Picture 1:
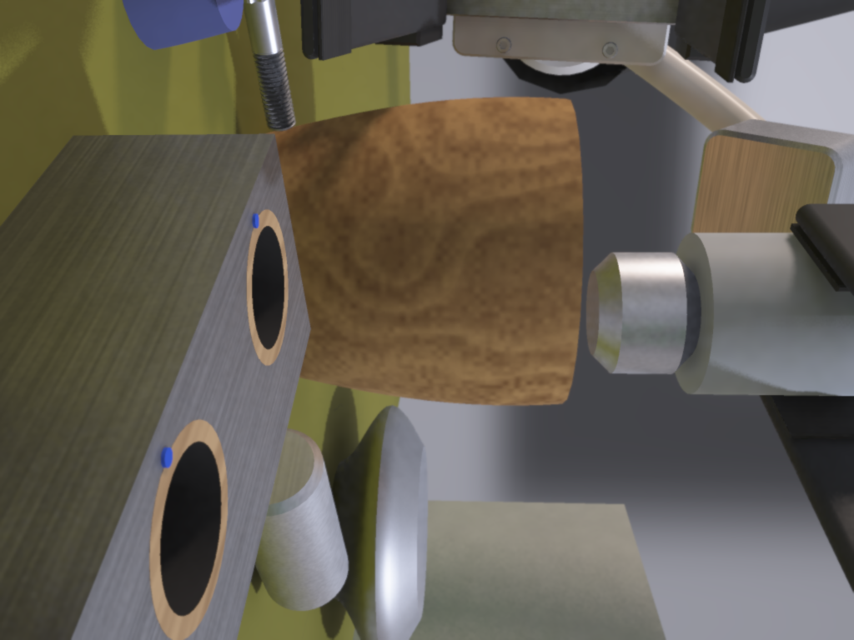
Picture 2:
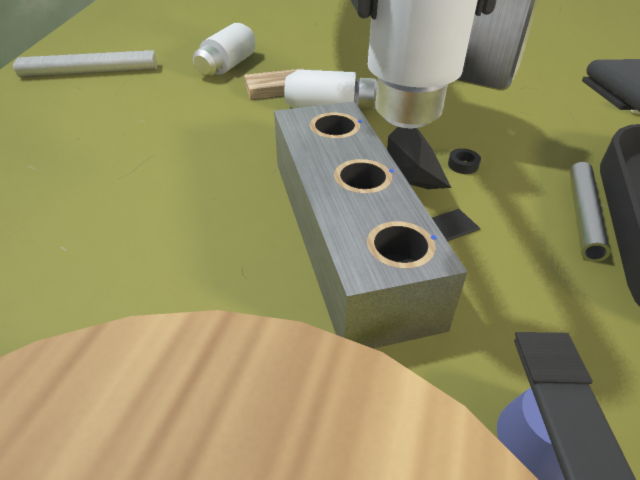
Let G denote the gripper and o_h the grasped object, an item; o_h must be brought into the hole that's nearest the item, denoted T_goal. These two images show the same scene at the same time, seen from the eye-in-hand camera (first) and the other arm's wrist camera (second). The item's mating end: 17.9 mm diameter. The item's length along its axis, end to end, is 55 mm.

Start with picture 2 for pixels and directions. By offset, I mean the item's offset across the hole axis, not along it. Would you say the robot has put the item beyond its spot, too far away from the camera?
No

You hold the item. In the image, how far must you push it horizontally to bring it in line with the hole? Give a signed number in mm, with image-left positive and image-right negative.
-4 mm

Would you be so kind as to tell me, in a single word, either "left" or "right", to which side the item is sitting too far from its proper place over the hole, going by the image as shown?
left

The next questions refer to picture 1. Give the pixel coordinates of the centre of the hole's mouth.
(269, 287)

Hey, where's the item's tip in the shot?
(592, 312)

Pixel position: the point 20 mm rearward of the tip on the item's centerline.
(730, 313)

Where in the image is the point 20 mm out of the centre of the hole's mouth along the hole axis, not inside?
(403, 288)

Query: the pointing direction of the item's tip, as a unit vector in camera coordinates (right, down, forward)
[-1.00, -0.01, 0.06]

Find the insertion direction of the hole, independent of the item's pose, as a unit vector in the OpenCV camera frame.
[-1.00, -0.01, 0.06]

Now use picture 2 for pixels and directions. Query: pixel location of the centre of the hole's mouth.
(401, 243)

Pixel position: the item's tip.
(407, 116)

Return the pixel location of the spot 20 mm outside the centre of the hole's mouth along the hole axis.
(408, 197)

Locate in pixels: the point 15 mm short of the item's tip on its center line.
(415, 62)

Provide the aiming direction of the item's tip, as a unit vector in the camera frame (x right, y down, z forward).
[-0.01, 0.73, 0.68]

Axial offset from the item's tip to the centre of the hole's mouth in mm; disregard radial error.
48 mm

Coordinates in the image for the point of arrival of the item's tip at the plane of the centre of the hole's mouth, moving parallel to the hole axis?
(389, 244)

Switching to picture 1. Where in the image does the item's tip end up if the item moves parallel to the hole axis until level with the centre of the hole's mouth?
(272, 311)
